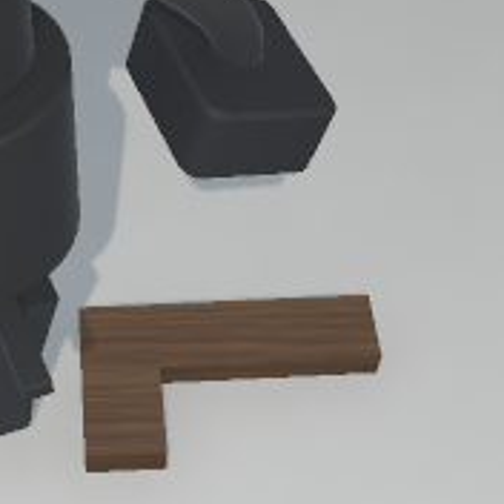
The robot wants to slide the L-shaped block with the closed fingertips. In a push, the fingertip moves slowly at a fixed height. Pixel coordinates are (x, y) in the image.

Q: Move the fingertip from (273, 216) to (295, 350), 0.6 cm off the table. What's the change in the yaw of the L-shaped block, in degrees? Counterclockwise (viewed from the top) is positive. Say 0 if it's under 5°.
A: -23
